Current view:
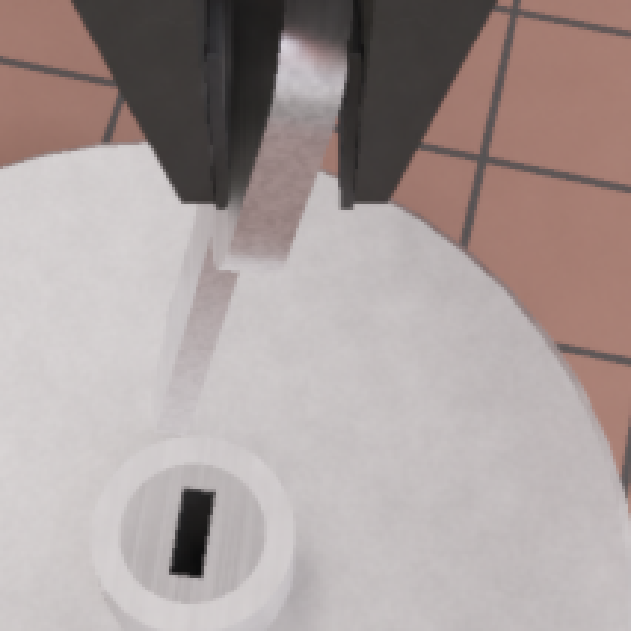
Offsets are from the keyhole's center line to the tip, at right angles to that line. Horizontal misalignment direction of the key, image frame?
left

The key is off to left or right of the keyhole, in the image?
Left

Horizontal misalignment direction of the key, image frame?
left

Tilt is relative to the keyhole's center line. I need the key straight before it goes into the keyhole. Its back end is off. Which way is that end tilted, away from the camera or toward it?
Away from the camera.

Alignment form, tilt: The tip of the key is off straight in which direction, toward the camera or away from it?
The tip is off straight by 6° toward the camera.

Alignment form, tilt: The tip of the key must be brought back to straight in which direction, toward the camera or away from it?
The tip must be brought back 6° away from the camera.

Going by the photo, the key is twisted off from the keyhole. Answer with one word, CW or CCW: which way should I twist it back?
CW

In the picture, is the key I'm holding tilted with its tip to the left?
Yes

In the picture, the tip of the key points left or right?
left
